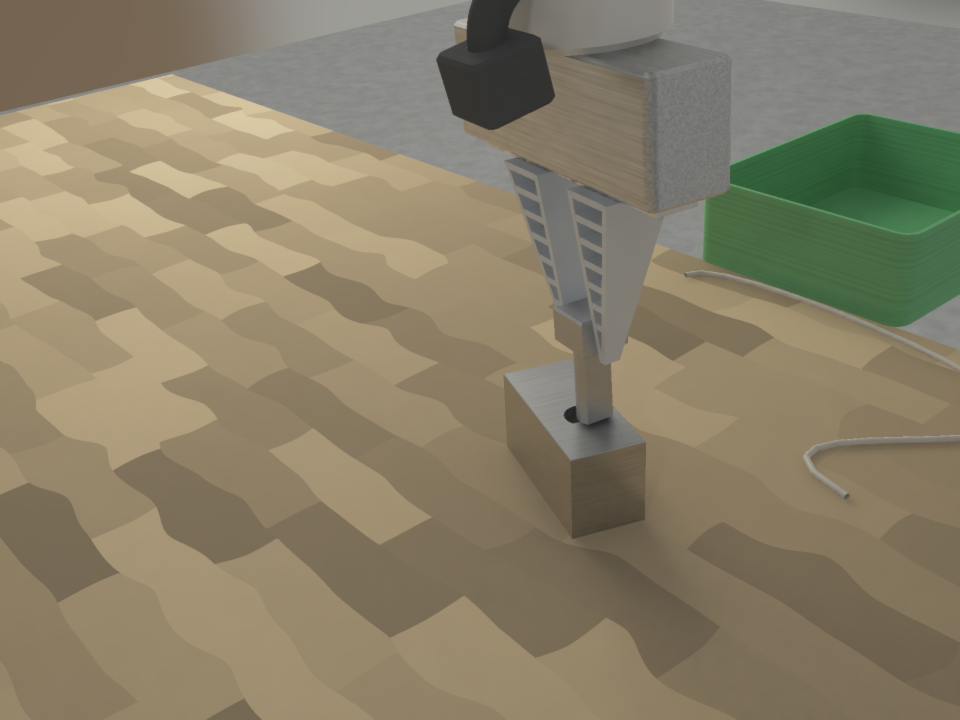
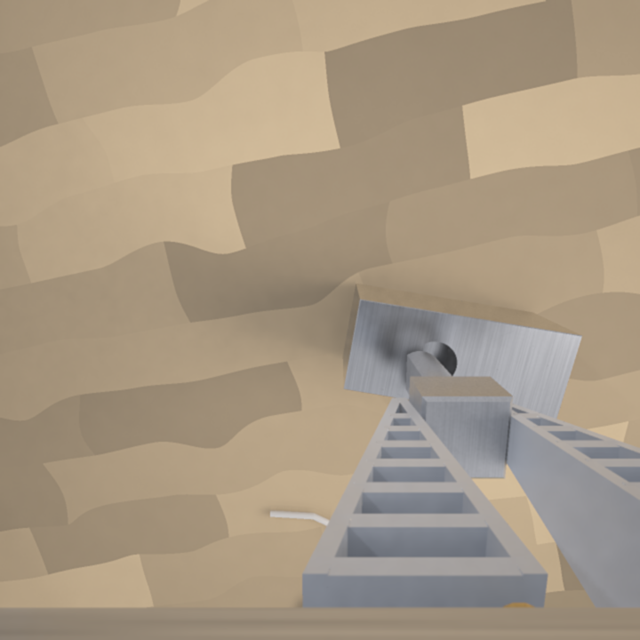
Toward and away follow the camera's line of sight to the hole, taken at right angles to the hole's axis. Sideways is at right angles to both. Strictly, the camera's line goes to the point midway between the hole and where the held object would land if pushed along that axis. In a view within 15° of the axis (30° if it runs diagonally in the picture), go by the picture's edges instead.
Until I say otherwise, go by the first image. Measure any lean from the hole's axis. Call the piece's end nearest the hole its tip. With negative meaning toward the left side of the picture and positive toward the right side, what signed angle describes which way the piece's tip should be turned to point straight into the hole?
-2°
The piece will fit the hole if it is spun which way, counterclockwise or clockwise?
clockwise
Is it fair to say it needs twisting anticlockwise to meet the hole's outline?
No
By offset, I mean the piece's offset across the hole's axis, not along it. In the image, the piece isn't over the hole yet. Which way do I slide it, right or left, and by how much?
Left, 5.6 mm
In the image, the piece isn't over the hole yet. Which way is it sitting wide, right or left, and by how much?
Right, 5.6 mm
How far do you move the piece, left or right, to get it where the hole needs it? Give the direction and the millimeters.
5.6 mm left
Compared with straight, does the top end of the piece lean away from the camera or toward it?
away
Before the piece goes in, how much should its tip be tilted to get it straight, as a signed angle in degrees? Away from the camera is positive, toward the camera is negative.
+2°
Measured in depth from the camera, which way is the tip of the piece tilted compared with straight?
Toward the camera
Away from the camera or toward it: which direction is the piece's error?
Toward the camera.
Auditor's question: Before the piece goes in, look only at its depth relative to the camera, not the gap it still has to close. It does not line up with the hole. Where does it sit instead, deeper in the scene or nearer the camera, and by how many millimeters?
Nearer the camera, 3.3 mm
